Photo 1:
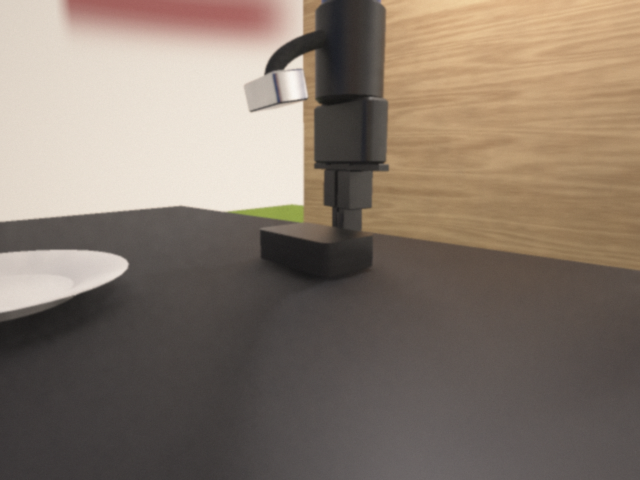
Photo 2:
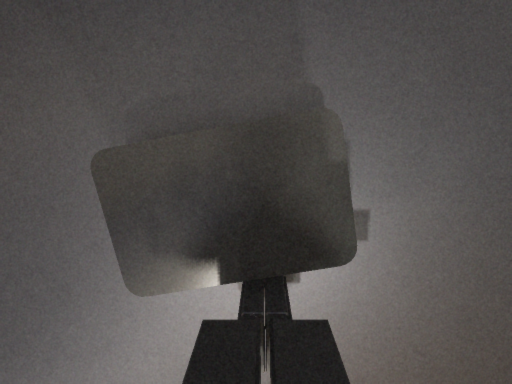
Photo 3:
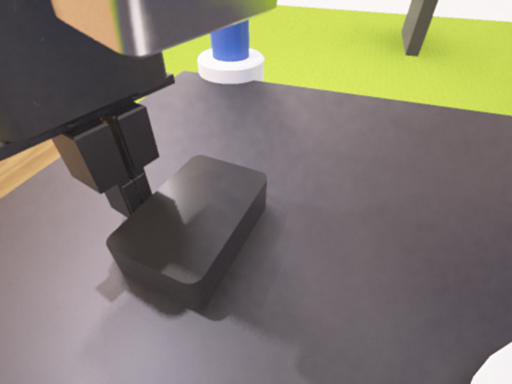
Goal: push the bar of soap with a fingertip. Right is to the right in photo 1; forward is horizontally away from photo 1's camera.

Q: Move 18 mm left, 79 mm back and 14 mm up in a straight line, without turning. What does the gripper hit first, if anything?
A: The bar of soap
